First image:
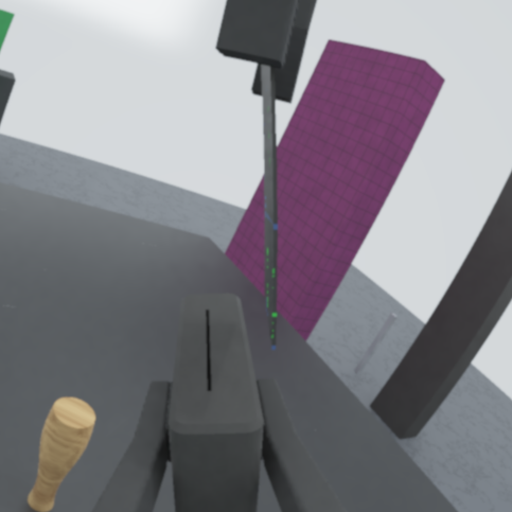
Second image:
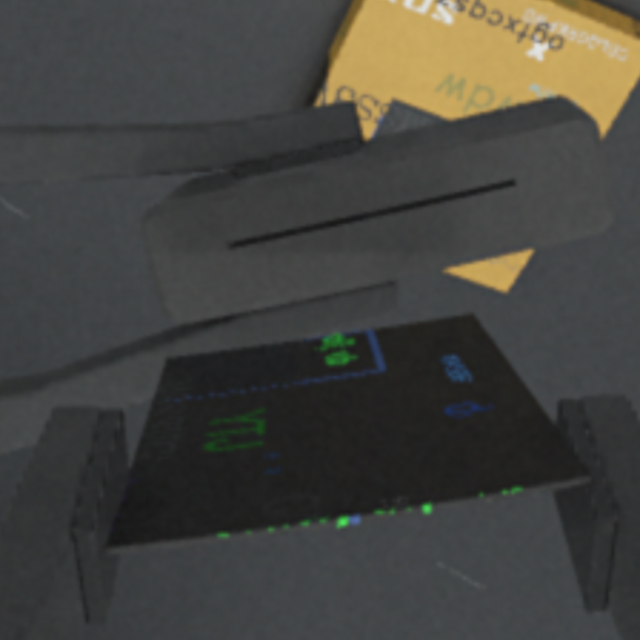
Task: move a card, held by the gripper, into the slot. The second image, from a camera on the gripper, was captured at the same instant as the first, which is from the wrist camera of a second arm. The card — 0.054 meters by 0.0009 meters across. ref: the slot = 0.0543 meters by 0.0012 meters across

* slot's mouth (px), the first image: (208, 343)
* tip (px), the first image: (268, 316)
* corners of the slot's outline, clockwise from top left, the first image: (205, 310), (209, 310), (211, 388), (207, 389)
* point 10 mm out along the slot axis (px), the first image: (207, 314)
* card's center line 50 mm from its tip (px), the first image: (268, 135)
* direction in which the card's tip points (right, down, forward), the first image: [0.02, 0.98, 0.19]
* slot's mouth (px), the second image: (369, 215)
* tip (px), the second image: (320, 339)
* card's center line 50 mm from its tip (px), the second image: (334, 424)
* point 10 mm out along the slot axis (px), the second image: (366, 225)
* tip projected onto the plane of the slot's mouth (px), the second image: (328, 318)
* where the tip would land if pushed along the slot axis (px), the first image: (267, 360)

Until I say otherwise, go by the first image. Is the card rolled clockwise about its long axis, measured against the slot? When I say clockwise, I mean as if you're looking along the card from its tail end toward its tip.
yes

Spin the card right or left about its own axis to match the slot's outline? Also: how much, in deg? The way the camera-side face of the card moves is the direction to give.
right, 5°

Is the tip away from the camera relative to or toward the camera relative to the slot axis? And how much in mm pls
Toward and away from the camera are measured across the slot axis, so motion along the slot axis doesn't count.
toward, 10.6 mm

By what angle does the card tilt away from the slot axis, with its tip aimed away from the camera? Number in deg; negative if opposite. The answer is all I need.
-8

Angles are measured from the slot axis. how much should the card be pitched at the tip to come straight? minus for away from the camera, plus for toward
-8°

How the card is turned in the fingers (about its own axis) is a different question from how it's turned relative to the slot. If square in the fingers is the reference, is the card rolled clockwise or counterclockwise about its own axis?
counterclockwise

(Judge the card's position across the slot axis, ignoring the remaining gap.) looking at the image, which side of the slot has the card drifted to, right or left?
right

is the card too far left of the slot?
no

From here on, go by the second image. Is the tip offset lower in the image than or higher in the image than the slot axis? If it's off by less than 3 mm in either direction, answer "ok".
lower
